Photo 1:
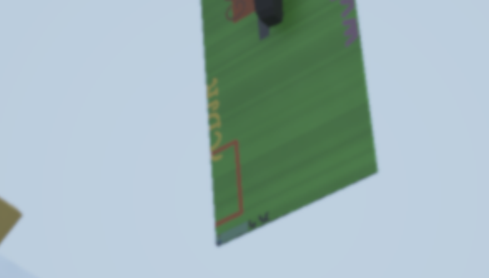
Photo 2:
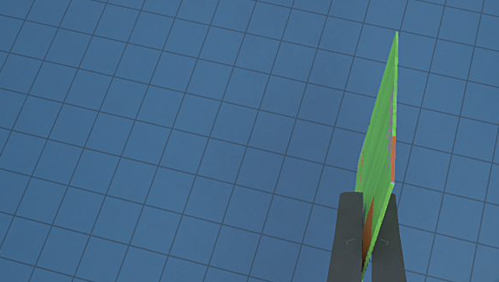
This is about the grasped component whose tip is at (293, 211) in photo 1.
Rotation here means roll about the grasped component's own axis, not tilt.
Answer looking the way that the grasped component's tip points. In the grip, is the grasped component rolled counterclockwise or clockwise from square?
clockwise
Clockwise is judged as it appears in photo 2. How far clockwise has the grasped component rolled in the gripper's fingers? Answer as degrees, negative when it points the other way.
13
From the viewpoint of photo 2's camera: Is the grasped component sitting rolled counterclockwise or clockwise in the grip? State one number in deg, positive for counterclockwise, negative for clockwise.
-13
